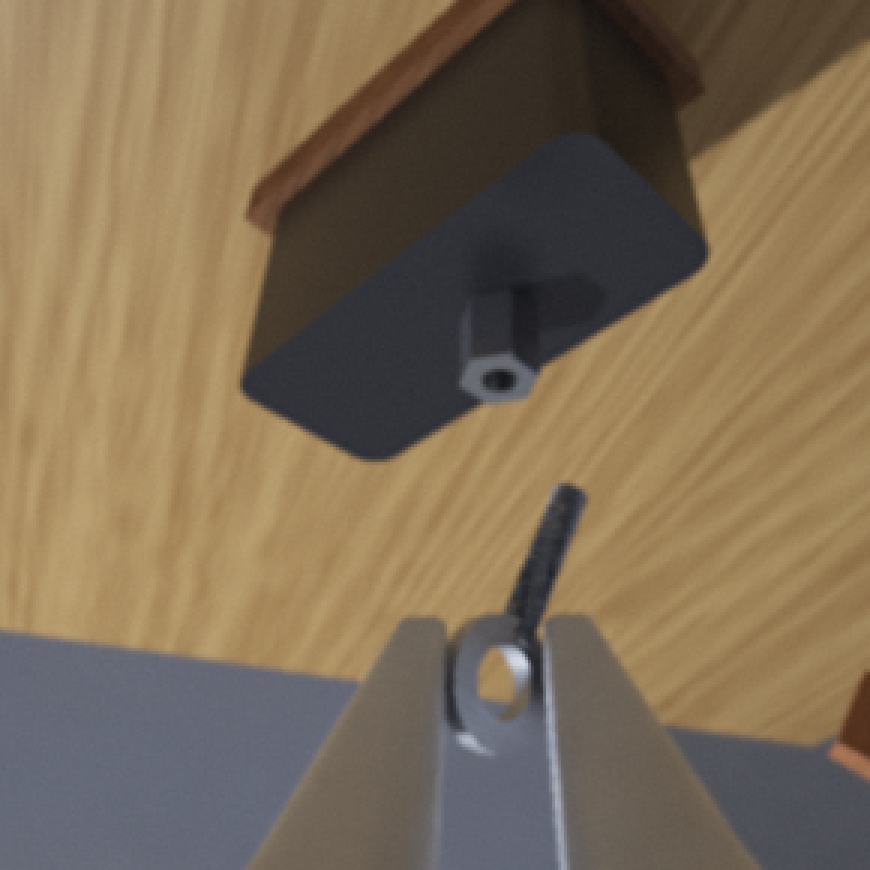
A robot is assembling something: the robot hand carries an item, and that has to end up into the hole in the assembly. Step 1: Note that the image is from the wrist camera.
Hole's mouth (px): (500, 381)
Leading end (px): (571, 492)
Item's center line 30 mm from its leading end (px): (490, 697)
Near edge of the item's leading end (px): (571, 482)
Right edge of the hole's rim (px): (518, 380)
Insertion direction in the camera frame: [-0.01, -0.74, 0.67]
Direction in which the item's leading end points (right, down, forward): [0.36, -0.70, 0.61]
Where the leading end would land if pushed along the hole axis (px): (562, 377)
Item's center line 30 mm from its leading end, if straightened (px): (588, 713)

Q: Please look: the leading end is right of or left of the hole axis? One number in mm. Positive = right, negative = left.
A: 9.4

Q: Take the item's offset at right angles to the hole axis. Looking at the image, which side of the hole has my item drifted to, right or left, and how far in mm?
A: Right, 9.4 mm
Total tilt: 22 degrees
